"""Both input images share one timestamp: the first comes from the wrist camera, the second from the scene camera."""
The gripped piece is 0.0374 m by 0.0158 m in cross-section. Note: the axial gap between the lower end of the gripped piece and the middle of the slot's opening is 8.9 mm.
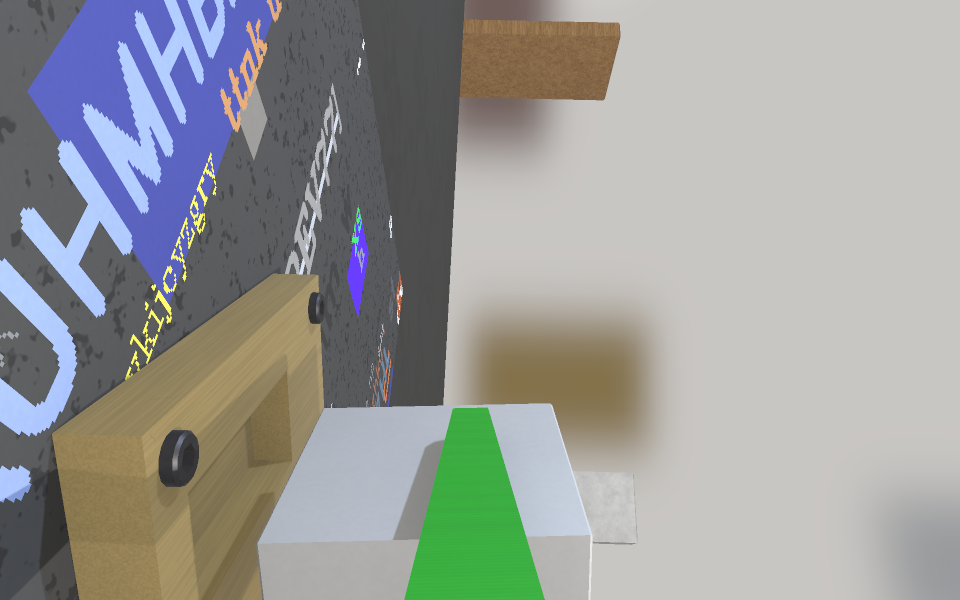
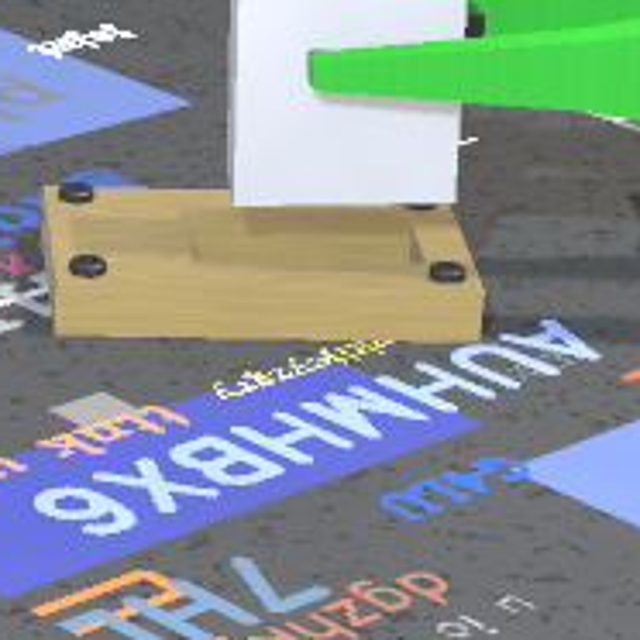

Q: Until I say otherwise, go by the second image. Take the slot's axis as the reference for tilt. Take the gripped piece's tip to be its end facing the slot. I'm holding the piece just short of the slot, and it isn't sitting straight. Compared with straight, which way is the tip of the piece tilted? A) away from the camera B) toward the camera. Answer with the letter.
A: A
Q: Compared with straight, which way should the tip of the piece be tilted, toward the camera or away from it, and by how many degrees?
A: Toward the camera, 2°
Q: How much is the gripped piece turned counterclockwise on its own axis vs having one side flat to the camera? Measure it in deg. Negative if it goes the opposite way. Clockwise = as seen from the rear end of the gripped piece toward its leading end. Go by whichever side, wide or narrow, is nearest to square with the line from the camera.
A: 7
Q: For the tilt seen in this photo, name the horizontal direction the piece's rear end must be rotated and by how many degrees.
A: Right, 2°
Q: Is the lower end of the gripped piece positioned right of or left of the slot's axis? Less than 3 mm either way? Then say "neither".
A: Right
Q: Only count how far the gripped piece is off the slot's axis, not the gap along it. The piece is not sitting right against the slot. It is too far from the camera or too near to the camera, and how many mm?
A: Too far from the camera, by 3.4 mm.
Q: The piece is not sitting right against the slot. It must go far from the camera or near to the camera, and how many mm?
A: Near to the camera, by 3.4 mm.
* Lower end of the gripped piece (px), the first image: (299, 512)
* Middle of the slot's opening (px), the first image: (251, 473)
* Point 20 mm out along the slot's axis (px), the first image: (382, 477)
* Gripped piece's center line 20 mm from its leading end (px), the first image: (438, 508)
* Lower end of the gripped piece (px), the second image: (339, 188)
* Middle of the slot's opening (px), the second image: (304, 242)
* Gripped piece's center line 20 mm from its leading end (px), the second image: (344, 75)
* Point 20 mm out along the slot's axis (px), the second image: (312, 130)
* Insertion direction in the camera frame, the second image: [-0.04, 0.87, 0.50]
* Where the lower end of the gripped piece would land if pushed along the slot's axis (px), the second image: (335, 237)
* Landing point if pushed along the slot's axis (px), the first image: (238, 510)
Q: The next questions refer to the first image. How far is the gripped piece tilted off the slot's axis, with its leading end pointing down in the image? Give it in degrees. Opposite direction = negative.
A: 3
